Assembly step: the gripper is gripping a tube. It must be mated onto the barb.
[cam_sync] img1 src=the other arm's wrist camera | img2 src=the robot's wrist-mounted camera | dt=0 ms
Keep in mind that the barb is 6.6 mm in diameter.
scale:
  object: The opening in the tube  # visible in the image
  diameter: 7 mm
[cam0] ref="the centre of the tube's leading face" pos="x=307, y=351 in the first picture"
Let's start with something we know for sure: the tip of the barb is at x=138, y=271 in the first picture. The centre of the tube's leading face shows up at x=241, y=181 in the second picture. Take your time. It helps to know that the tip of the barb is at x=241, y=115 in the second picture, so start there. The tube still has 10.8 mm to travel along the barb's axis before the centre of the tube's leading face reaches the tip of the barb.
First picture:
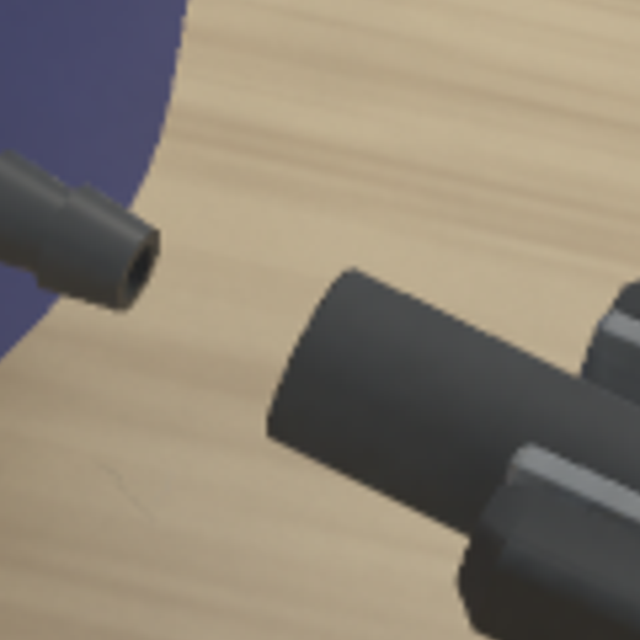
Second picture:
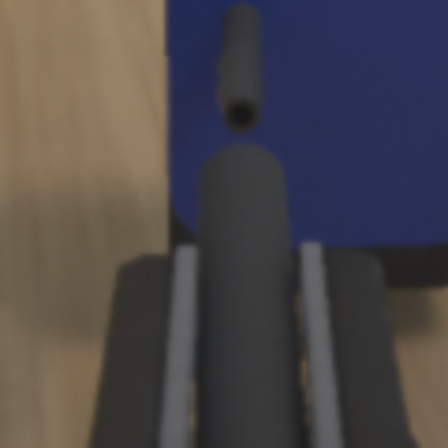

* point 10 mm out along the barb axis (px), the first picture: x=295, y=343
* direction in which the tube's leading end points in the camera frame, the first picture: [-0.86, -0.42, 0.30]
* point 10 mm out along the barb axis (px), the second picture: x=241, y=174
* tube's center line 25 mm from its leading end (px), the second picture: x=250, y=414
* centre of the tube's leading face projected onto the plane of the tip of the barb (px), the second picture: x=240, y=116
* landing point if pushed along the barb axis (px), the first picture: x=138, y=272
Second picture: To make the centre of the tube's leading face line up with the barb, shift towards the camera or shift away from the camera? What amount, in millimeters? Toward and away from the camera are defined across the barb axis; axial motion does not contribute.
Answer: towards, 0.1 mm
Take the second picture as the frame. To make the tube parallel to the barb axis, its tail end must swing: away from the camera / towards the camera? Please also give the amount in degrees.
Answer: towards, 3.7°
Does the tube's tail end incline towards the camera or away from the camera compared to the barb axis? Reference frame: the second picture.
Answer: away
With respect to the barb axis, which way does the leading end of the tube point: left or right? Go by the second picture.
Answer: left
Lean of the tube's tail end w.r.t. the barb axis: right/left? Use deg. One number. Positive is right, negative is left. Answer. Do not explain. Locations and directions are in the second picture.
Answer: 2.1
